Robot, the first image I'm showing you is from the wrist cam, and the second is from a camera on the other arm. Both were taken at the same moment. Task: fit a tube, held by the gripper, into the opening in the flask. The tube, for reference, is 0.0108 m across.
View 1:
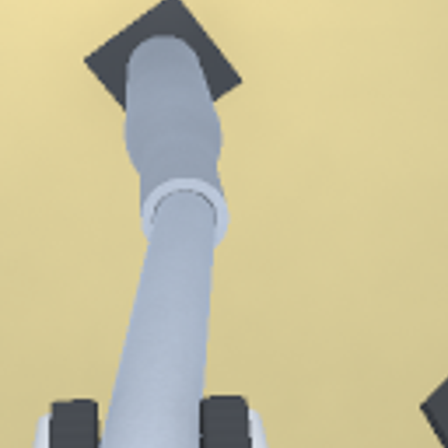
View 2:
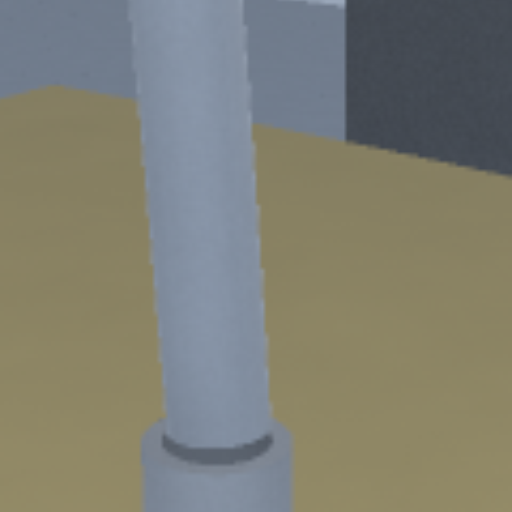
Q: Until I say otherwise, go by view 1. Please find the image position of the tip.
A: (185, 219)
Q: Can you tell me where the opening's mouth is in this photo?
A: (185, 219)
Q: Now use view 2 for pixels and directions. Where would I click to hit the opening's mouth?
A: (216, 440)
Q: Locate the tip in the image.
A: (219, 428)
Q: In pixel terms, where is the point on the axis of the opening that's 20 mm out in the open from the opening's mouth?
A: (215, 257)
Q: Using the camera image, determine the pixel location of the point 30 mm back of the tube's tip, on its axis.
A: (197, 142)
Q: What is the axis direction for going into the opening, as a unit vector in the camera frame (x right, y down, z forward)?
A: [0.03, 0.91, 0.41]
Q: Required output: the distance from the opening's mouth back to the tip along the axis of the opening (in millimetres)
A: 1.2 mm
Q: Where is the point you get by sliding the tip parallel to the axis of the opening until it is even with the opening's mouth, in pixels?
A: (219, 439)
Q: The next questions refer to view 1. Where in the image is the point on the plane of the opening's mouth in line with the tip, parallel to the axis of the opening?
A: (184, 217)
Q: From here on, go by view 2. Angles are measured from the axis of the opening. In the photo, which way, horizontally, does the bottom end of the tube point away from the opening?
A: Right
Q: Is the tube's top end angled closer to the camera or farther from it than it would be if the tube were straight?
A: It's angled farther from the camera.
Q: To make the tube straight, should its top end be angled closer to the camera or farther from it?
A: It should be angled closer to the camera.
